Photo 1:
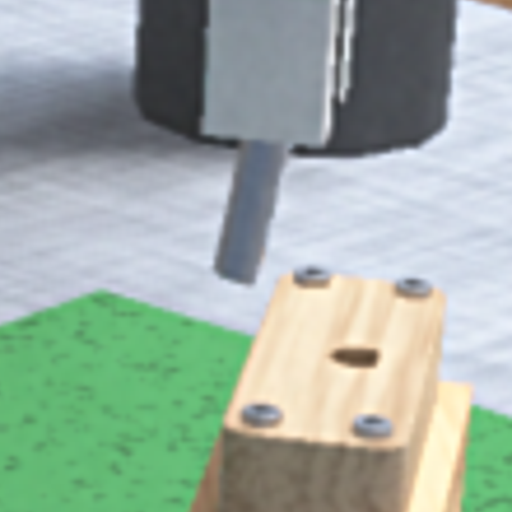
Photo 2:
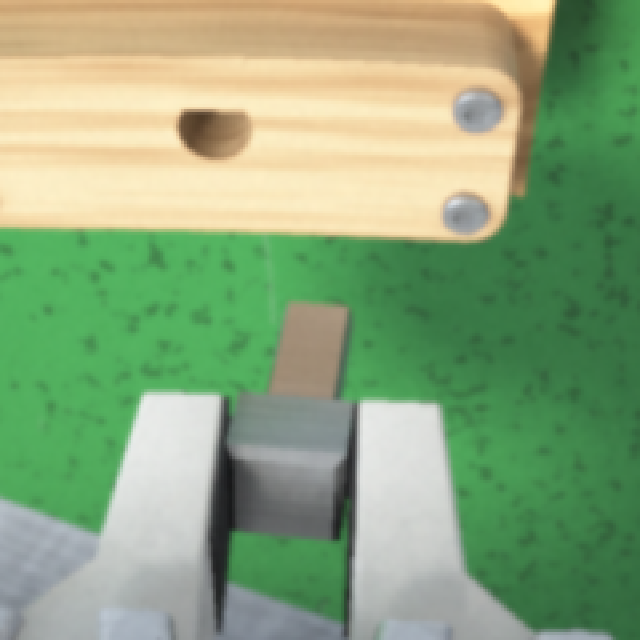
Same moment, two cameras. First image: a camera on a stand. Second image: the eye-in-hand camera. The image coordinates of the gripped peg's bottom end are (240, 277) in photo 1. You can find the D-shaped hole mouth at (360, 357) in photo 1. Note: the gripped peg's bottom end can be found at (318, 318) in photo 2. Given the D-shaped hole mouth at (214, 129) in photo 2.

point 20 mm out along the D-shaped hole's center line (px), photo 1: (370, 232)
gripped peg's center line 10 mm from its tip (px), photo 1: (255, 213)
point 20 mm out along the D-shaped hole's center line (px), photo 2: (196, 227)
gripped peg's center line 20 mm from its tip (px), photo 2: (299, 418)
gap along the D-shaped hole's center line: 15.4 mm
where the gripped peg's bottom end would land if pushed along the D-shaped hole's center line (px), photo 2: (323, 241)
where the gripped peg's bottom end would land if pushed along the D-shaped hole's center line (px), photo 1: (233, 375)

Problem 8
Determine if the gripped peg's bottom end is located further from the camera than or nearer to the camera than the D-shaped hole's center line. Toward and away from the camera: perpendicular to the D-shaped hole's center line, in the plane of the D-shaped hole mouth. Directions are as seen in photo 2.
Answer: further

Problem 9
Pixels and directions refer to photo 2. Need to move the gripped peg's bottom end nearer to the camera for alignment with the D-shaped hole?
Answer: yes

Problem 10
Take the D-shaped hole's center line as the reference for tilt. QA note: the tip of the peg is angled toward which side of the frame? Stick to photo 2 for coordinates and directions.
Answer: Right

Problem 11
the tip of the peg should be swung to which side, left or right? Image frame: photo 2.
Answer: left

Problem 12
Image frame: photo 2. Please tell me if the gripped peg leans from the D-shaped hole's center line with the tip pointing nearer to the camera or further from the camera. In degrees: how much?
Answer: 8 deg further

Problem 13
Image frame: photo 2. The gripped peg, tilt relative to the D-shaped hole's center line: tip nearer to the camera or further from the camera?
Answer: further

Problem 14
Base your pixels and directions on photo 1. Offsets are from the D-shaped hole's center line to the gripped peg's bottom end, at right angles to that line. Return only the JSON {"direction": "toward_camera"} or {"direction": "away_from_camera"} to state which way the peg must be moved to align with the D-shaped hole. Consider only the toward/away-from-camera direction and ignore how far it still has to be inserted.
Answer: {"direction": "away_from_camera"}

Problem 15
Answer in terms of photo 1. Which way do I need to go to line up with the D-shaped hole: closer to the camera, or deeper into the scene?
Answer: Deeper into the scene.
